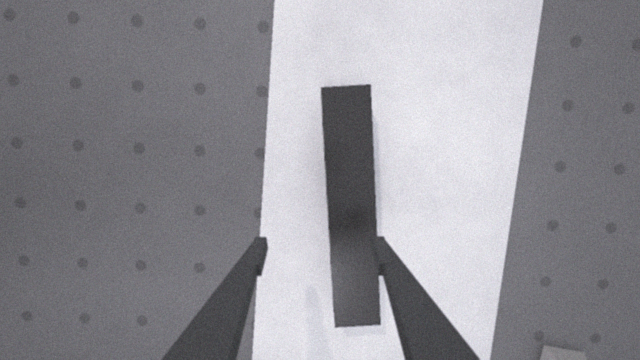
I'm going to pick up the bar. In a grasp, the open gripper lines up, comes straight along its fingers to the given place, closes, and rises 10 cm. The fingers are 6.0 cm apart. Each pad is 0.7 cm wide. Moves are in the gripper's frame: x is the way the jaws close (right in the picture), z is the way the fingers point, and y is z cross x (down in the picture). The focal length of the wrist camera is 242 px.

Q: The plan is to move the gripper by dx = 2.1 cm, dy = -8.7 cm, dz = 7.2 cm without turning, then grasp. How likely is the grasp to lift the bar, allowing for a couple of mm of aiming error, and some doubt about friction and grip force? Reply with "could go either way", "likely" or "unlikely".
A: unlikely

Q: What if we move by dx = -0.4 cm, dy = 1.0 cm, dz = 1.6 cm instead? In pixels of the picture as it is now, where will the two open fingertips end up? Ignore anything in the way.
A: [268, 236] and [359, 236]

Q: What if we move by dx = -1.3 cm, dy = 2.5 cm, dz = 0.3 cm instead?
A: [253, 268] and [346, 267]

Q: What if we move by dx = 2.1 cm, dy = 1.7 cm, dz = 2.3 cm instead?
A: [306, 236] and [393, 235]

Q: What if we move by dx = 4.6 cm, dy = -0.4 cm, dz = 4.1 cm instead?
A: [342, 196] and [425, 196]

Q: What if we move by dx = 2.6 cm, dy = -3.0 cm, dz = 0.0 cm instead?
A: [312, 200] and [428, 199]

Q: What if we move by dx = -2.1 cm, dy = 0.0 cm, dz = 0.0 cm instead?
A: [232, 242] and [335, 242]
